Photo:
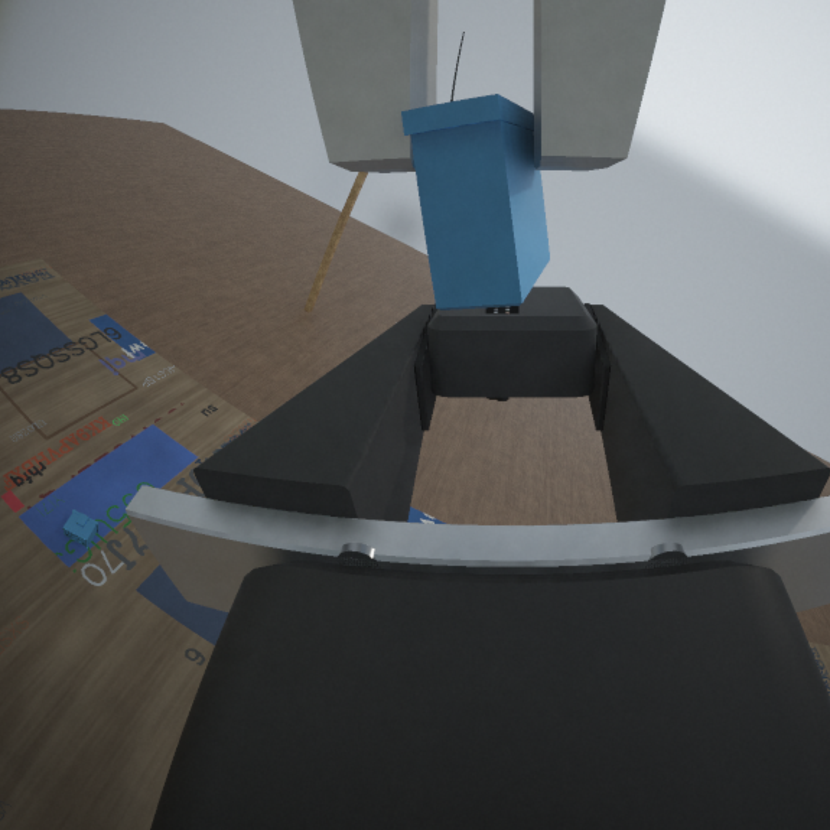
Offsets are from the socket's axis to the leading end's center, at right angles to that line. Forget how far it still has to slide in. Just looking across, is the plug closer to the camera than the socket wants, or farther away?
closer
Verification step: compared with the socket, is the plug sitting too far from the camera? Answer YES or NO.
NO
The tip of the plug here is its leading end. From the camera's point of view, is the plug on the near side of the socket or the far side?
The near side.
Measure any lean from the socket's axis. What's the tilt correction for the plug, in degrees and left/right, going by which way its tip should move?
7° left
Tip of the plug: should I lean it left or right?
Left.
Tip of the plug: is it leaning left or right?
Right.
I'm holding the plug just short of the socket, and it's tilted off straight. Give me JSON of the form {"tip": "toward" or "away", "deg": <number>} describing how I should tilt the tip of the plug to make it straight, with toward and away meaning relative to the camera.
{"tip": "toward", "deg": 3}
